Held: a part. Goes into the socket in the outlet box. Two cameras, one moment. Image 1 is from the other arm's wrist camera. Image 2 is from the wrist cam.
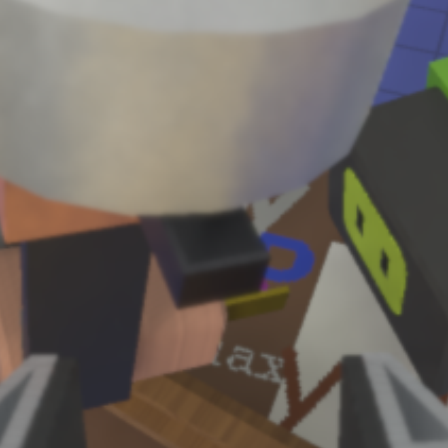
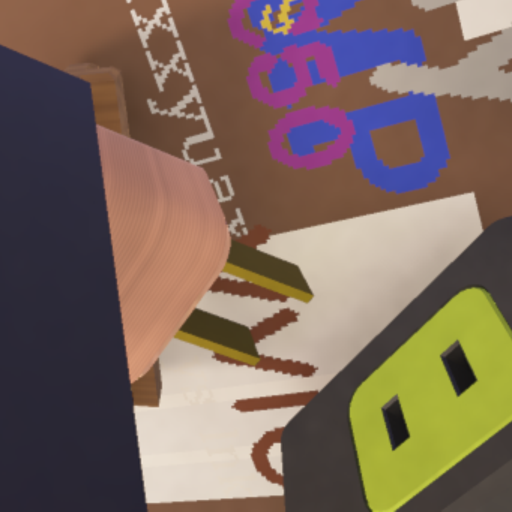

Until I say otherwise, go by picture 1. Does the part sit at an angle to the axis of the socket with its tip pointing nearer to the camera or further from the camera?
Further
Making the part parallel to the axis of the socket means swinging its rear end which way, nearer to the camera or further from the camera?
Further
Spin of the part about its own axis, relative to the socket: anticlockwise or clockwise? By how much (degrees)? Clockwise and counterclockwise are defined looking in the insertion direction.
Anticlockwise, 1°
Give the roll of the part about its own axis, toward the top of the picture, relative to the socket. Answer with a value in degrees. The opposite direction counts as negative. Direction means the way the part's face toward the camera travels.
1
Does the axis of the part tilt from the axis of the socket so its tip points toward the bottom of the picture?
Yes
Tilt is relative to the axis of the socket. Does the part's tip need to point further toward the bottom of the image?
No
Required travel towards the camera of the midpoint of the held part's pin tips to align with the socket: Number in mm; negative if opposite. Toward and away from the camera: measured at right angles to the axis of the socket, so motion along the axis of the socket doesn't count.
-1.3
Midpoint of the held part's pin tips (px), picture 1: [274, 274]
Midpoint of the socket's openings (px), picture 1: [371, 241]
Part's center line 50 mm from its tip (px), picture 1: [48, 319]
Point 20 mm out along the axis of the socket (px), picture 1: [289, 272]
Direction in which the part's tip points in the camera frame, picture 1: [0.89, -0.14, 0.43]
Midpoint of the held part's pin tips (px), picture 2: [278, 316]
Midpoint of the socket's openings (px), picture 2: [425, 395]
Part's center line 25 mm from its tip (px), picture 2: [120, 258]
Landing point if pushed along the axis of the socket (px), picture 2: [427, 403]
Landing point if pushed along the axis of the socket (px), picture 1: [372, 238]
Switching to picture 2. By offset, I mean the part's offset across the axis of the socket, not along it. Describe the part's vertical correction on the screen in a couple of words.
Move it up
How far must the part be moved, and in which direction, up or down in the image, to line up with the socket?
0.8 mm up
